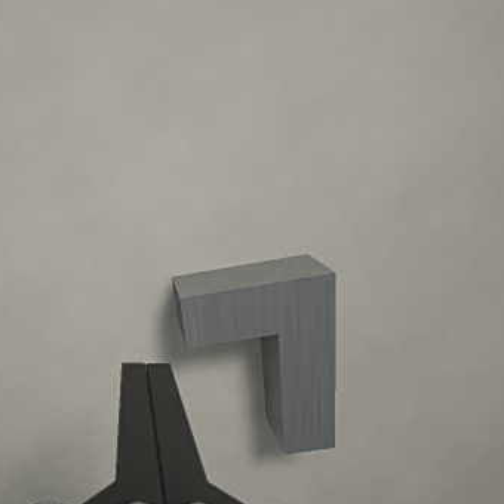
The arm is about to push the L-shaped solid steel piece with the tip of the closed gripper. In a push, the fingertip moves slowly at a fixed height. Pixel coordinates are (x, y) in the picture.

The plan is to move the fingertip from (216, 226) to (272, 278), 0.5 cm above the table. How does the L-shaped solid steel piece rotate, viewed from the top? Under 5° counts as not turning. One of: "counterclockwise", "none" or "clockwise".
clockwise
